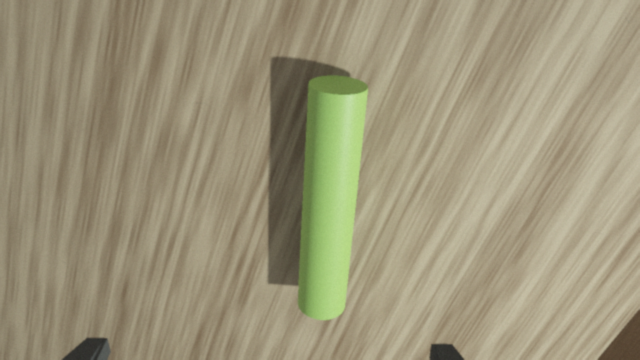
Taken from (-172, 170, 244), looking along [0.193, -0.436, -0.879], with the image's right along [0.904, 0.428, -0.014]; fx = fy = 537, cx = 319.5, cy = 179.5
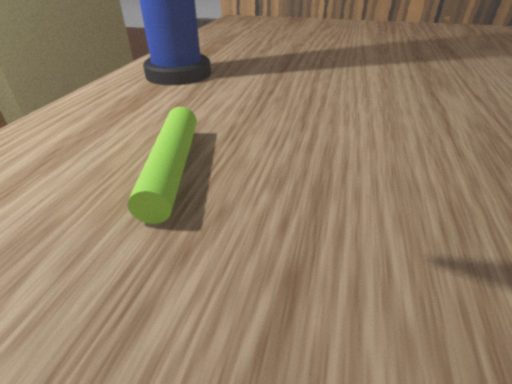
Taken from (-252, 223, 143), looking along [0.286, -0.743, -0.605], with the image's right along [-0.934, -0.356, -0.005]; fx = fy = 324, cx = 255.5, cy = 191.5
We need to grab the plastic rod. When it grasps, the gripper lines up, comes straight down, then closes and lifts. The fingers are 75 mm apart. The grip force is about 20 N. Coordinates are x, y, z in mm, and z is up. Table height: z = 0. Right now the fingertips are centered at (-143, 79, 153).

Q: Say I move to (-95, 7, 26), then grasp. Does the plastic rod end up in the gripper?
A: No

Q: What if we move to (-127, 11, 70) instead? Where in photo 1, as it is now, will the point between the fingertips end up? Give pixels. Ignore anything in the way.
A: (262, 318)

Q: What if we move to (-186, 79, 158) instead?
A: (80, 301)

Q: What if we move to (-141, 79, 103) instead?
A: (291, 231)

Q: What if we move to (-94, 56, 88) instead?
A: (383, 300)

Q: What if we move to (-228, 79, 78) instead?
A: (50, 91)

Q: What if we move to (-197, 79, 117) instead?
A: (101, 186)

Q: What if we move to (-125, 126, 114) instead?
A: (415, 145)
